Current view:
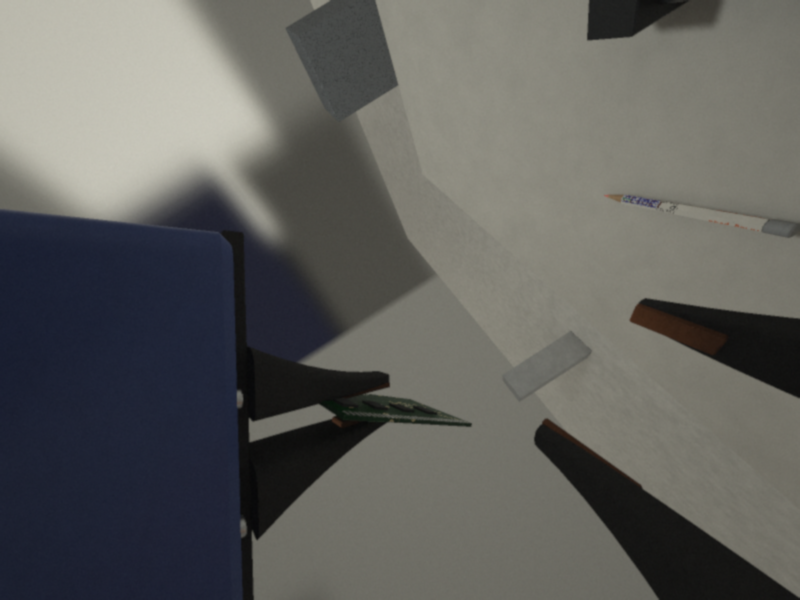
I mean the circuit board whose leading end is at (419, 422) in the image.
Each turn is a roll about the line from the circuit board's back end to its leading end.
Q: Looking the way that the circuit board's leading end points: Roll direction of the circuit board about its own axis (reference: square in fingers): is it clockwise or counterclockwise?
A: counterclockwise
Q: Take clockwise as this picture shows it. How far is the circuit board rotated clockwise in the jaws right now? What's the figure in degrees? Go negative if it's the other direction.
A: 19
